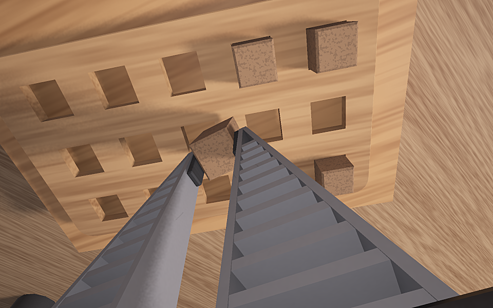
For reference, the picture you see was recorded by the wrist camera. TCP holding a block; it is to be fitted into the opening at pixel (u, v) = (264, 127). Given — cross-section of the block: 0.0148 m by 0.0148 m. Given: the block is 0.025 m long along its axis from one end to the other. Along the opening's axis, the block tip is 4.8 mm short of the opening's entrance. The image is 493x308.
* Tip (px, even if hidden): (226, 138)
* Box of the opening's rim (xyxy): [244, 108, 283, 145]
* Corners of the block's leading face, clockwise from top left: (206, 131), (232, 118), (246, 144), (220, 156)
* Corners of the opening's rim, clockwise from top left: (244, 114), (279, 108), (283, 139), (250, 145)
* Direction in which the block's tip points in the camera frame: [0.05, -0.31, 0.95]
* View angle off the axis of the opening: 22°
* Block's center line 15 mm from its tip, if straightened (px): (224, 153)
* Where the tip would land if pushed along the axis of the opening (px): (226, 134)
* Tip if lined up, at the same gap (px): (265, 131)

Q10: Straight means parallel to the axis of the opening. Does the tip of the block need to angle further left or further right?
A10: Further left

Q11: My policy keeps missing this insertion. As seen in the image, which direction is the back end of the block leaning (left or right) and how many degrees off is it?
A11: Left, 4 degrees

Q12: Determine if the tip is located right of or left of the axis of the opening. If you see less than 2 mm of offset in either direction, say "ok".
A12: Left

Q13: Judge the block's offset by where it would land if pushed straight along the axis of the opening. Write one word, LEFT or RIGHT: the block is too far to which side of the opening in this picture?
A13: LEFT

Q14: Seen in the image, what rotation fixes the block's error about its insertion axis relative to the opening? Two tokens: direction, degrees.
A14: clockwise 16

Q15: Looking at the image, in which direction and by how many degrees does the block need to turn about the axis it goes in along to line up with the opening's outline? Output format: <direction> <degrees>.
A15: clockwise 16

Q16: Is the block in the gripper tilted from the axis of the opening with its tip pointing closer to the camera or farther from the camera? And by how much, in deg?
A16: 10° farther

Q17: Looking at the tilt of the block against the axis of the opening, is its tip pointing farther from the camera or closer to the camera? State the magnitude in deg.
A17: 10° farther

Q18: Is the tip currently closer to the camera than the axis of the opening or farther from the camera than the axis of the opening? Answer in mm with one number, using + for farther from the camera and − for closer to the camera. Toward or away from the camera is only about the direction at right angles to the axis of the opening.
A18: 1.5

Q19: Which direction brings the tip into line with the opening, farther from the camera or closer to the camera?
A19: Closer
